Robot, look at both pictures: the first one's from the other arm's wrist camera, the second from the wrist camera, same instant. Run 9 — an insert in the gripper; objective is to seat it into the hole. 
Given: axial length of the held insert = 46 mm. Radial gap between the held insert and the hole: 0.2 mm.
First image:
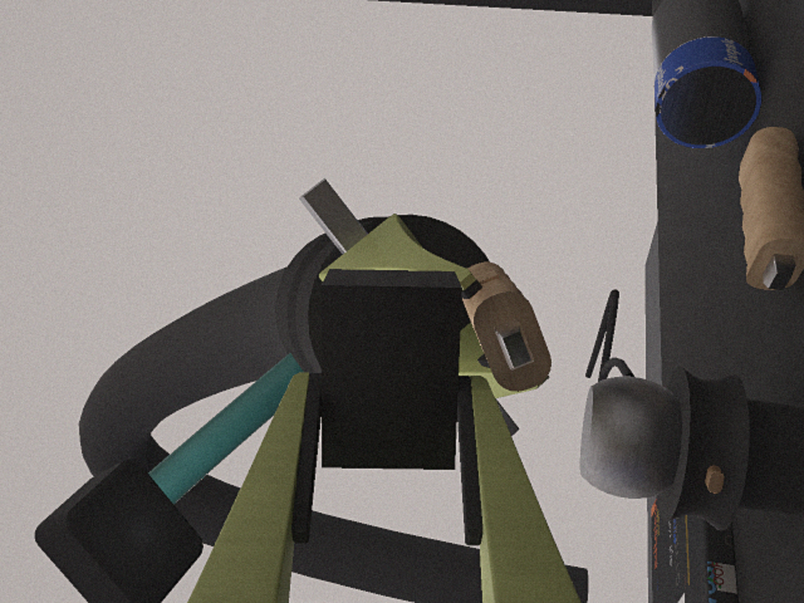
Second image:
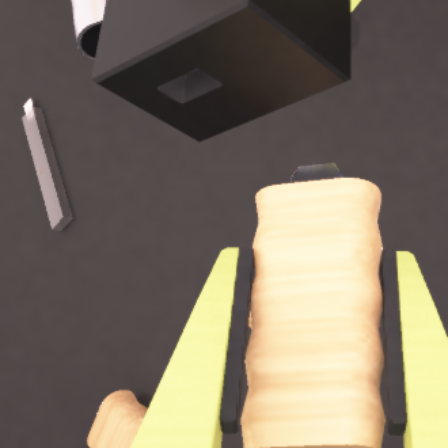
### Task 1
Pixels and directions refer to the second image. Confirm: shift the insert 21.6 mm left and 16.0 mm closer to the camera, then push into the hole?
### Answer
No. Twist the insert 23.2 degrees counterclockwise, as seen from its tail end. Then make that move, and slide it straight in.
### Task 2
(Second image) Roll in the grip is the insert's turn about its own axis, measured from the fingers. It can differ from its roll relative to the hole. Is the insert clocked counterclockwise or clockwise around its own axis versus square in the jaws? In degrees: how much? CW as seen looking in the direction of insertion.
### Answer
Counterclockwise, 15.3 degrees
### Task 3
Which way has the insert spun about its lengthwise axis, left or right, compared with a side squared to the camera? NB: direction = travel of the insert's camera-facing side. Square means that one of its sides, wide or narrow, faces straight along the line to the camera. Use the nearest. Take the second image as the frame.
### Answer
Left
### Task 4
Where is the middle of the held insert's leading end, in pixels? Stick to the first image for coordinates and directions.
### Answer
(516, 349)
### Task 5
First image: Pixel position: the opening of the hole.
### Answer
(380, 329)
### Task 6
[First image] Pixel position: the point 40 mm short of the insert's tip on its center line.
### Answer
(491, 304)
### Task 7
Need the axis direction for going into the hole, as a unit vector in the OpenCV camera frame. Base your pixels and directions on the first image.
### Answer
[0.01, 0.21, -0.98]
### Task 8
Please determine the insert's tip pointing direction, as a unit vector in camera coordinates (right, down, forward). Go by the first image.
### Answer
[0.01, 0.21, -0.98]
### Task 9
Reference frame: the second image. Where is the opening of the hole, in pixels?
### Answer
(189, 86)
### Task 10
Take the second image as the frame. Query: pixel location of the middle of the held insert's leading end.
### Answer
(319, 169)
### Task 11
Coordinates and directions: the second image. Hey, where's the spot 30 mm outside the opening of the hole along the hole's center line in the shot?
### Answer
(167, 271)
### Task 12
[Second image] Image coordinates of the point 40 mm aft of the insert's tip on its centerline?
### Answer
(313, 410)
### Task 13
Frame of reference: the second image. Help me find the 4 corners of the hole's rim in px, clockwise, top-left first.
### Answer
(155, 88), (198, 67), (224, 84), (181, 104)
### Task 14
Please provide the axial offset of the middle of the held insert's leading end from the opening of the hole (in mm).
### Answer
4.2 mm
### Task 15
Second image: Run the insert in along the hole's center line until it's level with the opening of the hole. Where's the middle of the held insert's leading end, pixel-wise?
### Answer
(319, 148)
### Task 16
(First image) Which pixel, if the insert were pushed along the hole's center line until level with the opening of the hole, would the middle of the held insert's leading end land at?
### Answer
(520, 355)
